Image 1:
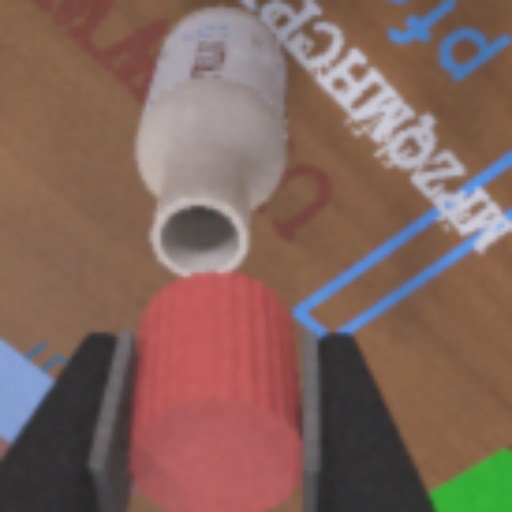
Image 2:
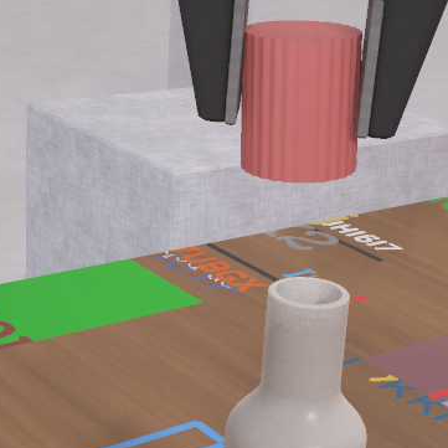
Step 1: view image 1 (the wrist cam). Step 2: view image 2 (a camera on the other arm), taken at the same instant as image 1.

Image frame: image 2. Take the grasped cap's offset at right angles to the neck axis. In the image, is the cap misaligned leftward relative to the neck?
Yes

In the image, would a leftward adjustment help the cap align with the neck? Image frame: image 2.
No

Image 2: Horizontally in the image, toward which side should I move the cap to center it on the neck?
The right.

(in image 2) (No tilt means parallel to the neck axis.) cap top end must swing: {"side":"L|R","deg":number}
{"side":"R","deg":3.1}

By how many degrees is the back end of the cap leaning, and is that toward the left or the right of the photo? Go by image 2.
3.1°, toward the left.
